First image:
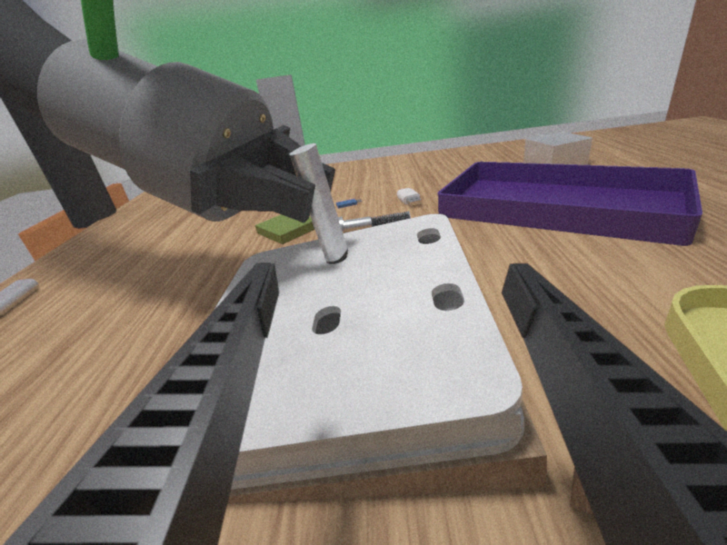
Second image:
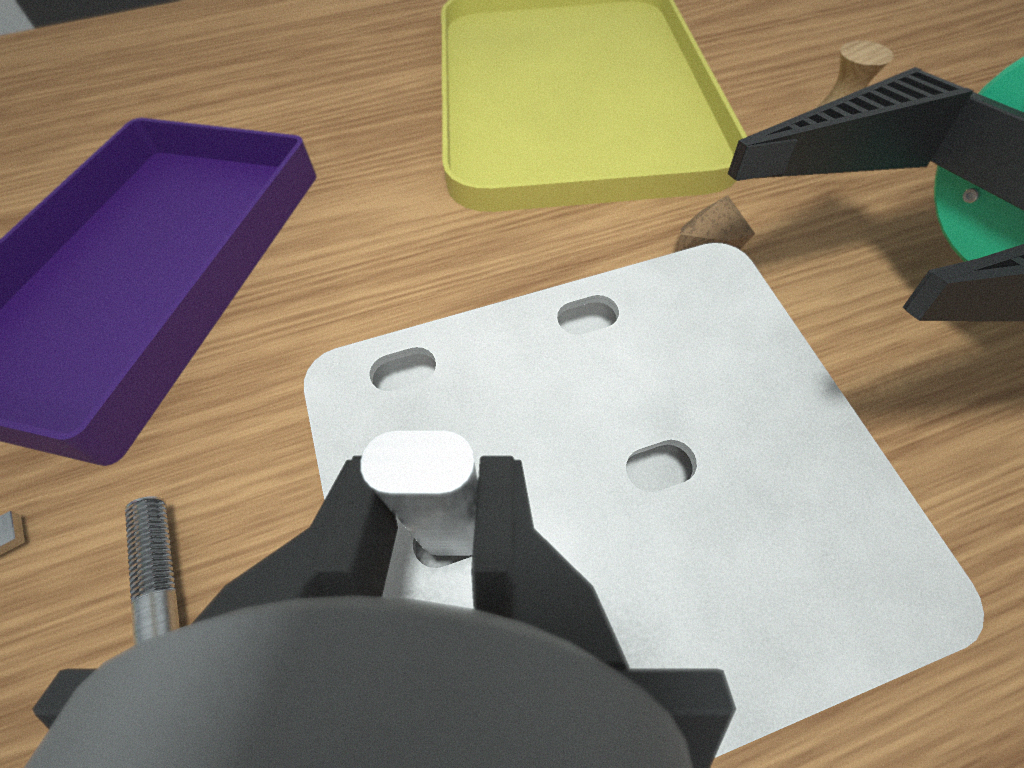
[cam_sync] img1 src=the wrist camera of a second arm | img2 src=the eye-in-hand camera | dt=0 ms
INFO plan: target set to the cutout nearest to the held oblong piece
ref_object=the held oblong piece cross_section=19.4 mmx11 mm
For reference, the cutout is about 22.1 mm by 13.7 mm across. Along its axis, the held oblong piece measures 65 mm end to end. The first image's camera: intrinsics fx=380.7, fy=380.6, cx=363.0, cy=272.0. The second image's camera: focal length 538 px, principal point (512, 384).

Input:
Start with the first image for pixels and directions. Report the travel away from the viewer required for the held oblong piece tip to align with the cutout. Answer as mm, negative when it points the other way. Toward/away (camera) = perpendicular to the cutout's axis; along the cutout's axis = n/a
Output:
0.9
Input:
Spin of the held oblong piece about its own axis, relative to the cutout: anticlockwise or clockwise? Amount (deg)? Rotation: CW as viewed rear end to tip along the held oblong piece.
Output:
19° clockwise
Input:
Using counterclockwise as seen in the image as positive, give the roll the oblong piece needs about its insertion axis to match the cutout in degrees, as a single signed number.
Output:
19
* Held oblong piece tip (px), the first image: (336, 253)
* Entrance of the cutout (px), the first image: (337, 255)
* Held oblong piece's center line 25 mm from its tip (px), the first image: (324, 216)
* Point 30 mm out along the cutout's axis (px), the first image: (323, 211)
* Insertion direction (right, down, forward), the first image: [0.24, 0.84, 0.48]
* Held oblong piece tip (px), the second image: (453, 535)
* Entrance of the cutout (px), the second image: (451, 537)
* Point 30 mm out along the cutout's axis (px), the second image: (438, 513)
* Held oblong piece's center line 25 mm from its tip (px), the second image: (443, 514)
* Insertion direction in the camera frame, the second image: [0.00, 0.45, 0.89]
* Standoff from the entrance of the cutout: 2.0 mm
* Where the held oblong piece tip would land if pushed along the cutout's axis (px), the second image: (454, 536)
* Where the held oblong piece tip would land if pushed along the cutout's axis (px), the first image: (337, 256)
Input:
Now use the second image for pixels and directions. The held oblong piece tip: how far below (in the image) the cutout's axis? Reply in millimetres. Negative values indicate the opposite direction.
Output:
-0.3
